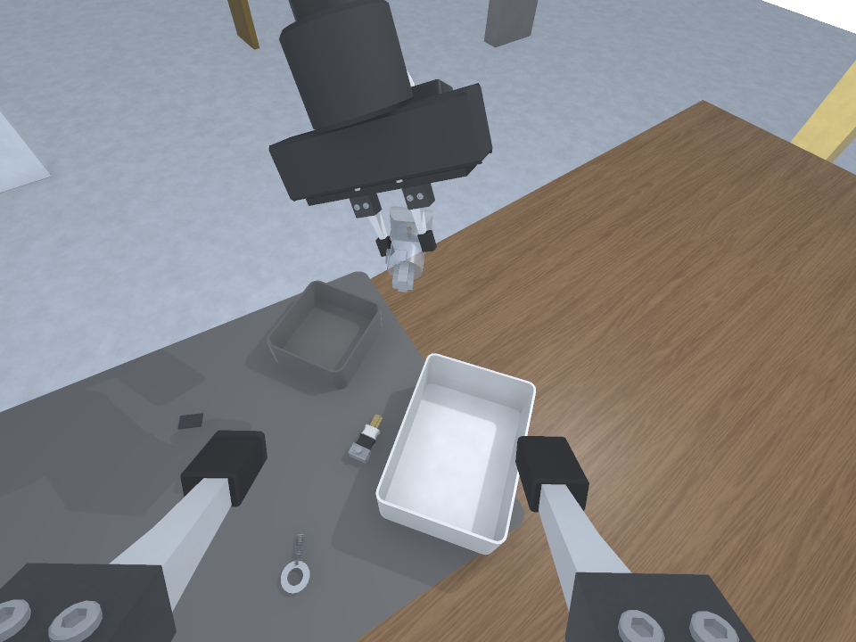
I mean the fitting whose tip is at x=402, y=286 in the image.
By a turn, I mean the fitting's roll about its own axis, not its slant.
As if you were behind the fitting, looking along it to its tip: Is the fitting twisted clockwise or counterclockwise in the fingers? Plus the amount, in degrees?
Counterclockwise, 26 degrees
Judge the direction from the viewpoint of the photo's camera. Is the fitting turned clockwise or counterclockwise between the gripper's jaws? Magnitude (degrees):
Clockwise, 26 degrees
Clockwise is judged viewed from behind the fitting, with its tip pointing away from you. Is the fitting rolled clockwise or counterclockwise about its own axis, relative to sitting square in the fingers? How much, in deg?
Counterclockwise, 26 degrees
